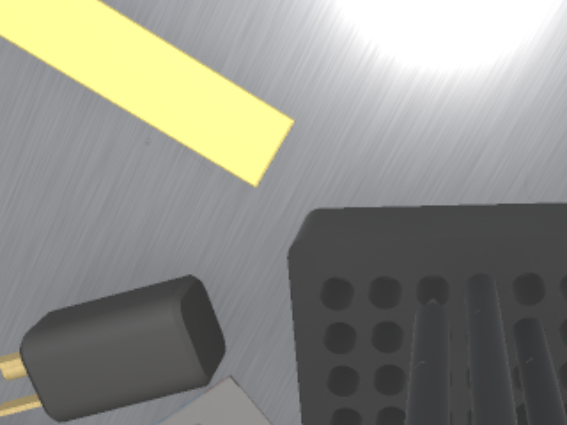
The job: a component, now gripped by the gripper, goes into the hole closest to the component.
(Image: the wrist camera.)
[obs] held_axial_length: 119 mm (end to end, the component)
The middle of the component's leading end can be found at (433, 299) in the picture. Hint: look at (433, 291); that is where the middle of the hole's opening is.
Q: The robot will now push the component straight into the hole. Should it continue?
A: Yes. It's lined up and straight, so guide it straight in.
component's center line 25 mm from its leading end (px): (431, 338)
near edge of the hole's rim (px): (433, 275)
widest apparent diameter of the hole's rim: 35 px
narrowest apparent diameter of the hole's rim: 33 px
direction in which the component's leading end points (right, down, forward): [-0.02, -0.34, 0.94]
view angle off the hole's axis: 19 degrees
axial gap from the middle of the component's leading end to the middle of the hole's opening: 6 mm
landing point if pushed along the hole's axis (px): (433, 291)
